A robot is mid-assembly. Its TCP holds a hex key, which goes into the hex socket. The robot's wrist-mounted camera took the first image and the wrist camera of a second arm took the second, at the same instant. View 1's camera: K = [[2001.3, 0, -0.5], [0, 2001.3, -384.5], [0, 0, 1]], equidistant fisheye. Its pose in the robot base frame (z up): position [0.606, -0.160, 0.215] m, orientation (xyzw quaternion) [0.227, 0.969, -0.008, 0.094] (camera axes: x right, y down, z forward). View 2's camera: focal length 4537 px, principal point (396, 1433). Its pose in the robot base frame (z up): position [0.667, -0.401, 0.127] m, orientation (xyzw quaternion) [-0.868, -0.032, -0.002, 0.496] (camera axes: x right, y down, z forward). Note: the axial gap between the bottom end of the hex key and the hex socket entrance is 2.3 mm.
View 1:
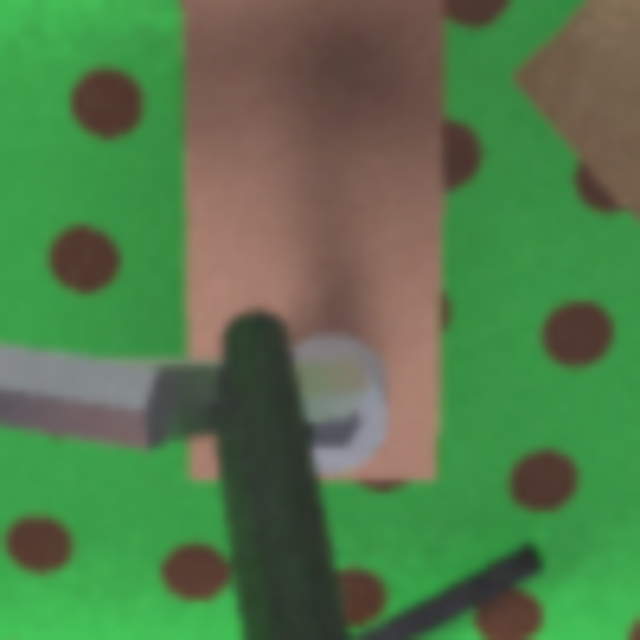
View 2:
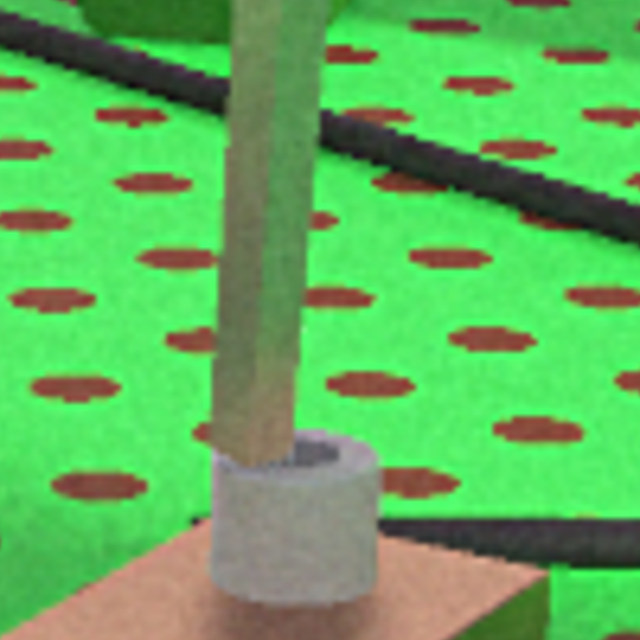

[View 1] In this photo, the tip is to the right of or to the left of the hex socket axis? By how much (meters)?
Right, 0.001 m

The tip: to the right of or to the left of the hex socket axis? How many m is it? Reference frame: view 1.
Right, 0.001 m

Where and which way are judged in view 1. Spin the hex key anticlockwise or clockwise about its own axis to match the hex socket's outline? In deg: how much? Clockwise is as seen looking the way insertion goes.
Anticlockwise, 4 deg

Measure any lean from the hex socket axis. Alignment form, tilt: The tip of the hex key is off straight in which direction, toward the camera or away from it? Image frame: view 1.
The tip is off straight by 21° away from the camera.

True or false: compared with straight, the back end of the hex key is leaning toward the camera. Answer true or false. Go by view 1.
true

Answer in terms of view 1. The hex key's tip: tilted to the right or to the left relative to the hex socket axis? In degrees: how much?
Right, 15 deg

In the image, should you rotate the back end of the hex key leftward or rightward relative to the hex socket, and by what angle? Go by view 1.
Rightward, 15°

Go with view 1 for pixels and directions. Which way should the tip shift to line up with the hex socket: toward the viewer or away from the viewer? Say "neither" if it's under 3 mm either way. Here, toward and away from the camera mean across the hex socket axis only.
Away
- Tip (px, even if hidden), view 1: (338, 386)
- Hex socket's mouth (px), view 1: (328, 422)
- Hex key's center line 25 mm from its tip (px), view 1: (264, 392)
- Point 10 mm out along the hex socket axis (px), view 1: (325, 463)
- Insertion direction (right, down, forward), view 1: [0.19, -0.03, 0.98]
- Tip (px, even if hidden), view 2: (250, 437)
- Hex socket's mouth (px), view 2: (296, 452)
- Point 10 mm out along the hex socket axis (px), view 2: (299, 316)
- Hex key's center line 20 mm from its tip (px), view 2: (266, 221)
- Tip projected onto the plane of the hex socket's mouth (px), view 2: (250, 469)
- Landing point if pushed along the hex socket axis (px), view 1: (338, 377)
